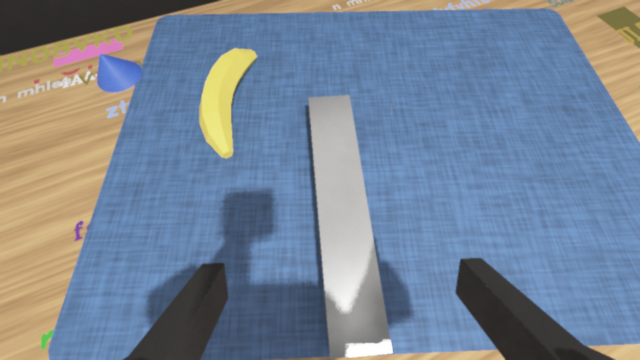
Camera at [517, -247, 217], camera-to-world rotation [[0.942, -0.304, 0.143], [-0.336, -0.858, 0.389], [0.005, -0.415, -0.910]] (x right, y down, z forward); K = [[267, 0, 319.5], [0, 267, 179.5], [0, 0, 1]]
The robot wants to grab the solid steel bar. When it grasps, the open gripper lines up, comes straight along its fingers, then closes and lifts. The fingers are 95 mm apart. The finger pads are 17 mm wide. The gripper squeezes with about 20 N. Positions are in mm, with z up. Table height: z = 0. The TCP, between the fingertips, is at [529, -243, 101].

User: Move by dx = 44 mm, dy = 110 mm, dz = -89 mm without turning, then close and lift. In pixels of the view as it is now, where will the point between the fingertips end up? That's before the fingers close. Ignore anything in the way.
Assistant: [335, 146]

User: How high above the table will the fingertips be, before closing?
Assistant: 12 mm

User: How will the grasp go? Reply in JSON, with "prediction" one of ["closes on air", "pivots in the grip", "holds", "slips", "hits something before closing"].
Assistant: {"prediction": "pivots in the grip"}

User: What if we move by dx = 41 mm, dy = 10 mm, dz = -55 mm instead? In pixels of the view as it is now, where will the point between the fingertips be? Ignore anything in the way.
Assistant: [389, 247]

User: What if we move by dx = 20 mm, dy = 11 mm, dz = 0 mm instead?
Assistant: [376, 237]

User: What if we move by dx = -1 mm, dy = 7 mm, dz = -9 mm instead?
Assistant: [333, 266]

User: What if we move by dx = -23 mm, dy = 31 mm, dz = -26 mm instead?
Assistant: [277, 240]
